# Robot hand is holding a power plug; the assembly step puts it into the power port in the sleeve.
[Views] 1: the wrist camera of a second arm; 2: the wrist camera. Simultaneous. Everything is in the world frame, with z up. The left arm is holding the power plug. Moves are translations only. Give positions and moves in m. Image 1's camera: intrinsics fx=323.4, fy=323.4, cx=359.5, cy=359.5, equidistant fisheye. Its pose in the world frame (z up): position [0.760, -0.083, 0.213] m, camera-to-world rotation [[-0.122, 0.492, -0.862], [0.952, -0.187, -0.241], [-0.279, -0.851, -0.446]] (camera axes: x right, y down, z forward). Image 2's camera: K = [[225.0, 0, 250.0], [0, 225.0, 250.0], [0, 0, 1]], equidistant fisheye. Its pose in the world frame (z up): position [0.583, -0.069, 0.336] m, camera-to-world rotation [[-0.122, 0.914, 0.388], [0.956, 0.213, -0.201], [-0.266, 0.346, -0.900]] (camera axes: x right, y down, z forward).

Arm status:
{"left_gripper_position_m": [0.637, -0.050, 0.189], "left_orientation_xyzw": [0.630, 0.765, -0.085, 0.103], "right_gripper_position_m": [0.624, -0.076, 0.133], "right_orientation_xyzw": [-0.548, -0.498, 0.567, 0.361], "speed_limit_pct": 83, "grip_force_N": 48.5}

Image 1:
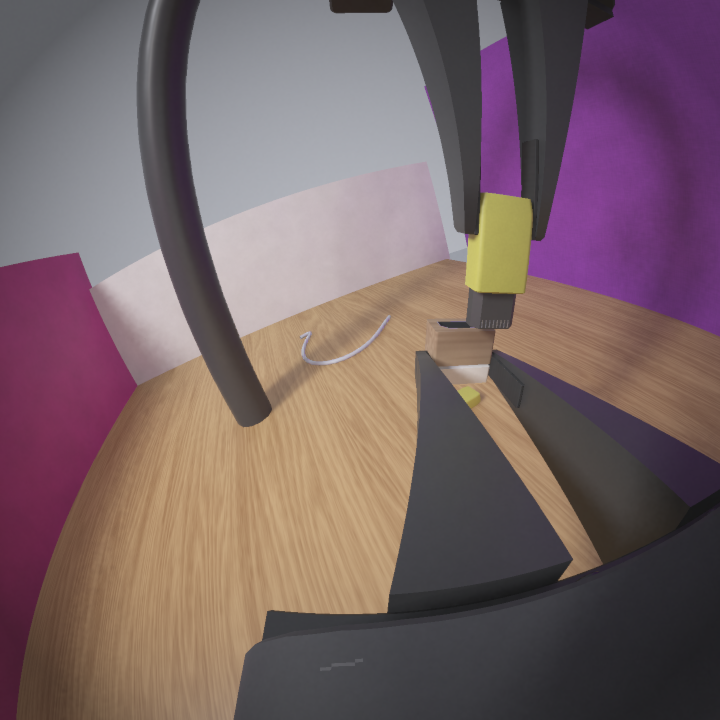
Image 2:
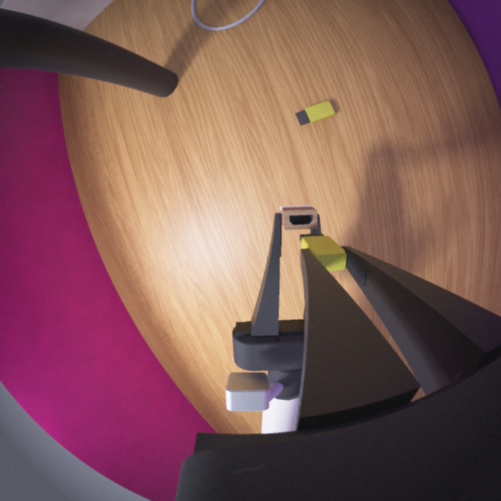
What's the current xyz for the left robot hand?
[0.637, -0.050, 0.189]
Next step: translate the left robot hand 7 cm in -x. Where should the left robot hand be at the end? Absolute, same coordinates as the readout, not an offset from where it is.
[0.567, -0.050, 0.189]
